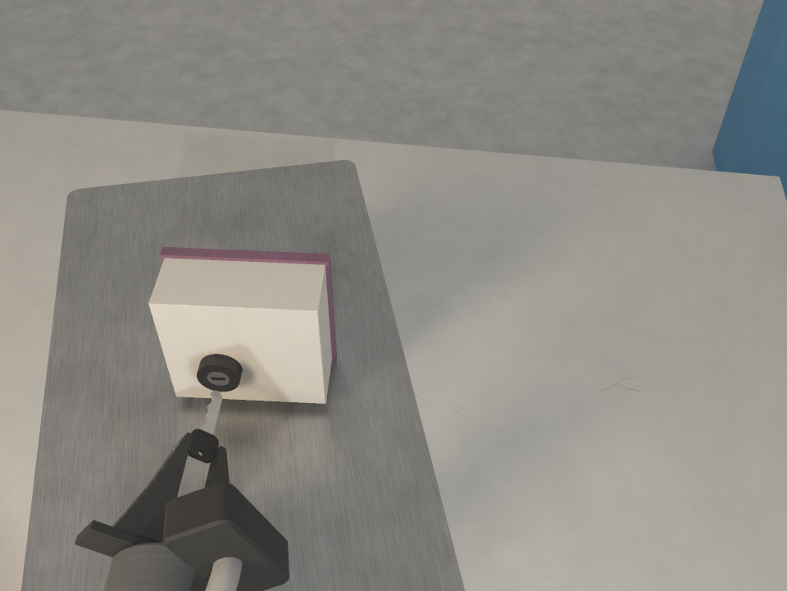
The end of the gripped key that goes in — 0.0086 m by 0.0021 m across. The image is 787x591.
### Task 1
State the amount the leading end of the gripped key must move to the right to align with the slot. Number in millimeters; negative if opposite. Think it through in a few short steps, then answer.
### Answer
Tip at [217, 391], slot at [218, 378]
Gap along the axis ≈ 8.8 mm
Pushed straight in, it lands at [219, 381]
Its miss has a component of 1.9 px to the right
Scale that way ≈ 1.55 px/mm
Offset = 1.9 / 1.55 = 1.2 mm
=> -1.2
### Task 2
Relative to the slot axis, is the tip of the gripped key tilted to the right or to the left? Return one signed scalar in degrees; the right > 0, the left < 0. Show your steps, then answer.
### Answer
Tip at [217, 391]
50 mm back along its center line: [199, 457]
If it were straight, that would be at [200, 457]
The difference has a component of 1.2 px to the left
At about 1.67 px/mm, that's 1.2 / 1.67 = 0.7 mm
Its tail end leans asin(0.7 / 50) = 1° that way, so its tip points to the right
=> 1
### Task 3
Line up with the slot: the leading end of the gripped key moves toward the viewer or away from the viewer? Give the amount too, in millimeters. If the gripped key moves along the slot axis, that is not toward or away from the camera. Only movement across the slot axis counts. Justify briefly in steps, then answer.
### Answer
Tip at [217, 391], slot at [218, 378]
Gap along the axis ≈ 8.8 mm
Pushed straight in, it lands at [219, 381]
Its miss has a component of 2.0 px away from the viewer
Scale that way ≈ 0.92 px/mm
Offset = 2.0 / 0.92 = 2.2 mm
=> toward, 2.2 mm
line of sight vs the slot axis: 54 degrees
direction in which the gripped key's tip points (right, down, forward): [0.07, -0.72, 0.69]
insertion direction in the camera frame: [0.05, -0.72, 0.69]
